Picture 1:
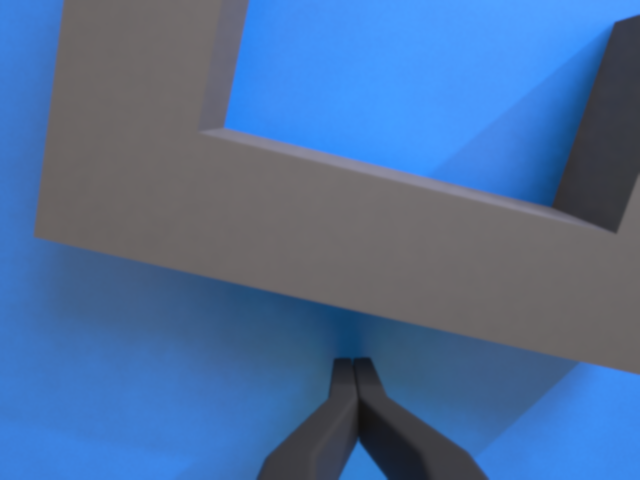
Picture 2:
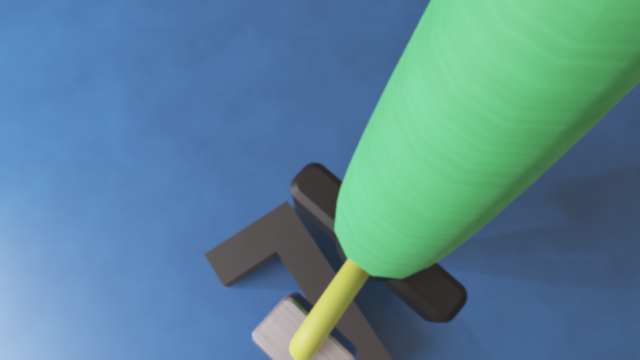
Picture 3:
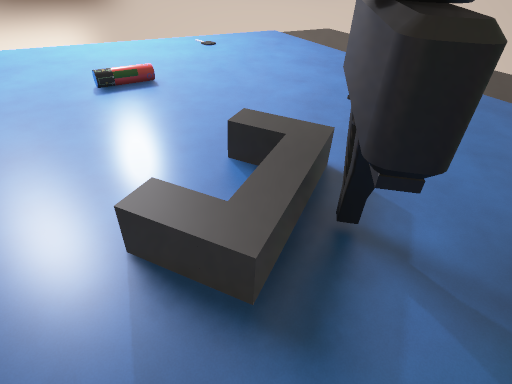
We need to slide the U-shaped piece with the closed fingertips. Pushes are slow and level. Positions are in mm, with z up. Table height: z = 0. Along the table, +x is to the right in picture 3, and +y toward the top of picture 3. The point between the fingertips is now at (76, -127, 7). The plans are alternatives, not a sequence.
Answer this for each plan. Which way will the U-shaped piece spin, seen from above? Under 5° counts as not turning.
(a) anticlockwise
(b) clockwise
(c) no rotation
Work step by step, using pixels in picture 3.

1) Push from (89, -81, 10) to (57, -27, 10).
Center of mass: (259, 183)
Path: (351, 174) to (299, 138)
Looking along the push, its line passes 72 mm right of the center of mass.
Pushing on the right turns it counterclockwise.
Answer: a

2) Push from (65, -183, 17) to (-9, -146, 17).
Center of mass: (259, 183)
Path: (356, 278) to (207, 220)
Looking along the push, its line passes 48 mm left of the center of mass.
Pushing on the left turns it clockwise.
Answer: b

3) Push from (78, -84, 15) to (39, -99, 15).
Center of mass: (259, 183)
Path: (339, 170) to (286, 179)
Looking along the push, its line passes 2 mm right of the center of mass.
The fingertip meets that side 44° from head-on, so it slides along it, and the force ends up right of the center of mass.
That turns it counterclockwise.
Answer: a
